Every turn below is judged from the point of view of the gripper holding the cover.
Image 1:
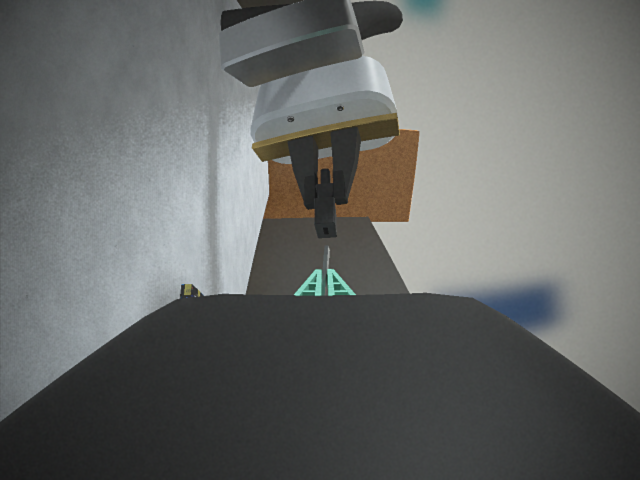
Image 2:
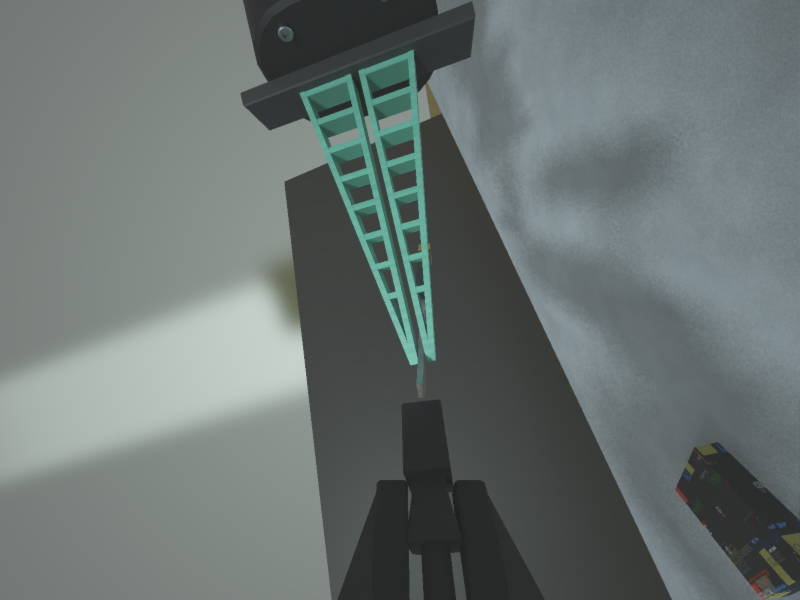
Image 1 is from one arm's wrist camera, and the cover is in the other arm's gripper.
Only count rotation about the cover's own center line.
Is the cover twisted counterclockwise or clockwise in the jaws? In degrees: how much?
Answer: counterclockwise, 9°
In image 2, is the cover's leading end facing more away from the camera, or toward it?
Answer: away
